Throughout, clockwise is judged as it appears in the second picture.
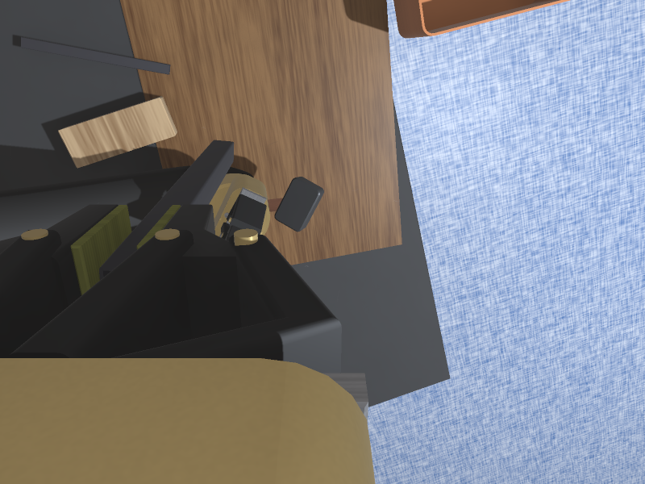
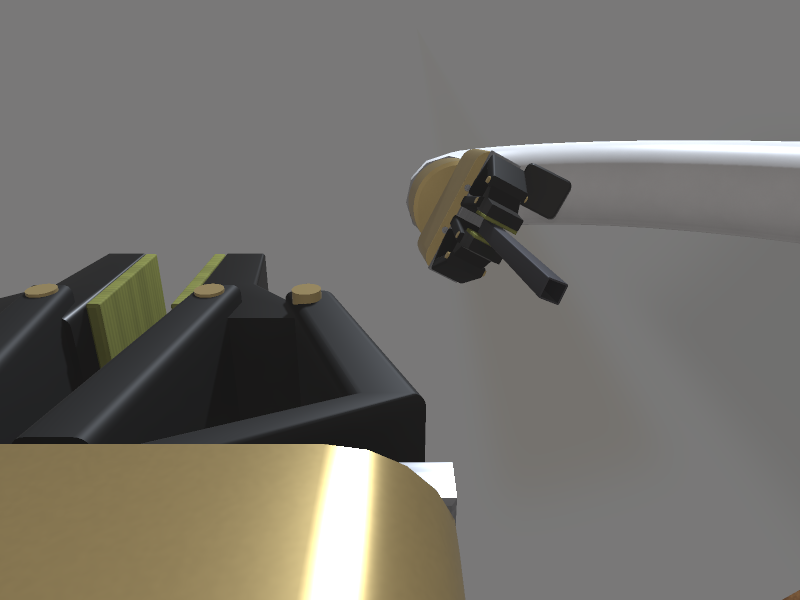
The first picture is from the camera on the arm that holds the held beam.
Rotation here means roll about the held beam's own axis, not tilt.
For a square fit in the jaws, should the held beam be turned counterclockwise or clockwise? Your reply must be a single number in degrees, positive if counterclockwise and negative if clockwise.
-5
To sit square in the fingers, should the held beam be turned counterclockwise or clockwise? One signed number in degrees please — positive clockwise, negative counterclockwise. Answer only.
+5
